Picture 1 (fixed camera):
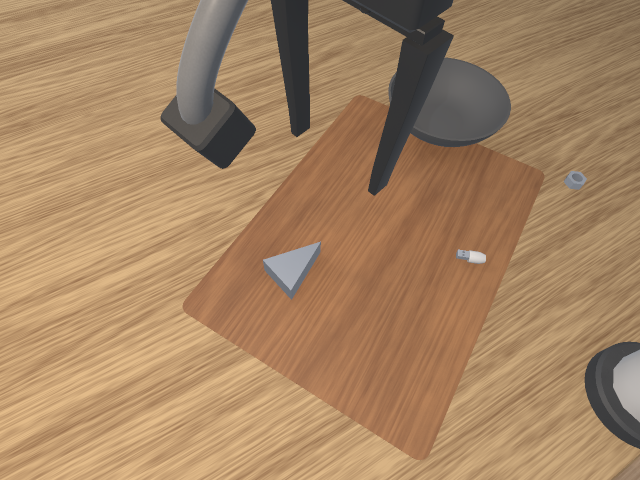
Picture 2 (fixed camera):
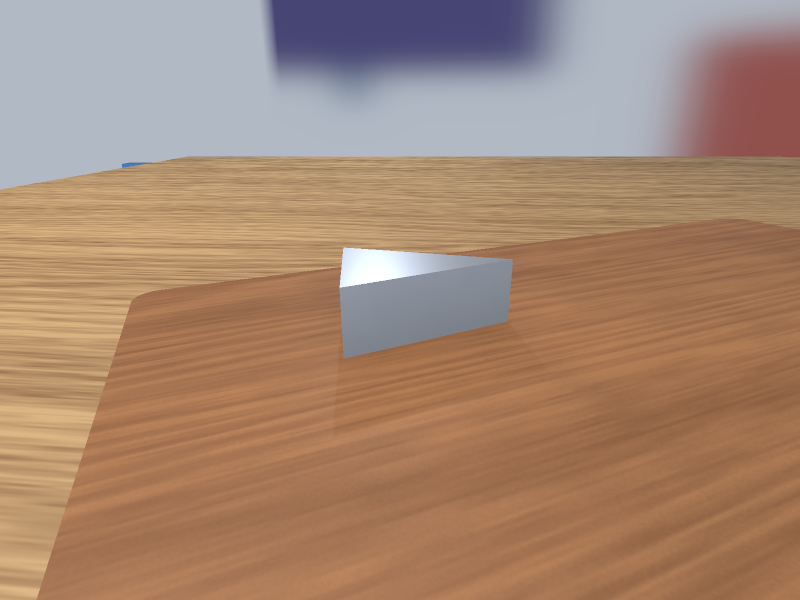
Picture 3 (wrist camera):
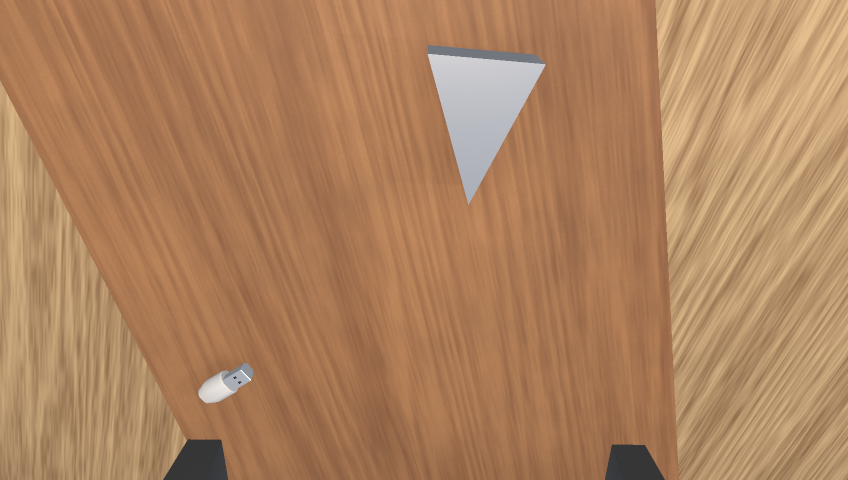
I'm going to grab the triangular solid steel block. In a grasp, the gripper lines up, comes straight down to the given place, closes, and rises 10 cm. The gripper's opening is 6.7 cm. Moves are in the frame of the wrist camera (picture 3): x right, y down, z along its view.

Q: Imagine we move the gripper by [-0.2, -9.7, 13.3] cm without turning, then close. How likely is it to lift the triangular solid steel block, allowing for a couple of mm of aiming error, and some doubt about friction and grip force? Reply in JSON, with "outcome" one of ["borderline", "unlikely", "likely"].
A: {"outcome": "unlikely"}

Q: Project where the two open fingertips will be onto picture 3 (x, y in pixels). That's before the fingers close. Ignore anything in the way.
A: [332, 97] and [500, 100]

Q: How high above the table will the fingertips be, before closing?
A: 0.9 cm

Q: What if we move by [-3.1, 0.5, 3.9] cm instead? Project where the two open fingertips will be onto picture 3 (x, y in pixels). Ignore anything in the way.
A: [153, 428] and [430, 432]

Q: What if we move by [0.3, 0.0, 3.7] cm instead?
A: [289, 409] and [572, 412]

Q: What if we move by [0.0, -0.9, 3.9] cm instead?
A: [279, 367] and [557, 371]

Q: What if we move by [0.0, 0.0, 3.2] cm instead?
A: [272, 414] and [563, 418]

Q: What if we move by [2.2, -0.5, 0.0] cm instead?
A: [352, 441] and [731, 446]

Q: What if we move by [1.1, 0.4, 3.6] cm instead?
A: [324, 426] and [607, 430]
